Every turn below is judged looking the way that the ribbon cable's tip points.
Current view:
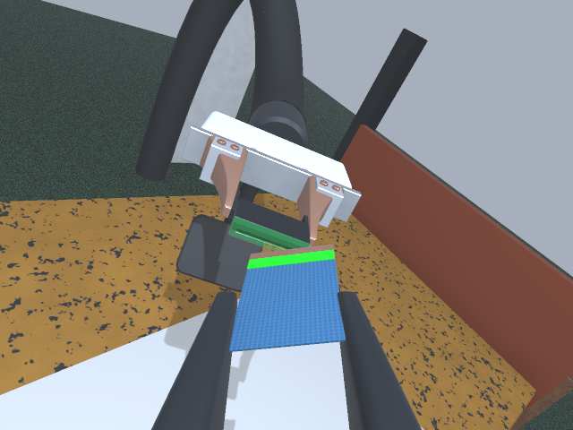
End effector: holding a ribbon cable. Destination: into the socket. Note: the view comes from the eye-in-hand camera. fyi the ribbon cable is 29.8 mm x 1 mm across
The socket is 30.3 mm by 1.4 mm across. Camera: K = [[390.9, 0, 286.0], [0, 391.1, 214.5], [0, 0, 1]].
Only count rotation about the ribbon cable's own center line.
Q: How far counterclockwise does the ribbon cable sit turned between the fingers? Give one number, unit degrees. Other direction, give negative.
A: 9
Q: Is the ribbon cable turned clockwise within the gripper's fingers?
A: no
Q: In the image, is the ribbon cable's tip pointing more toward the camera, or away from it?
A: away
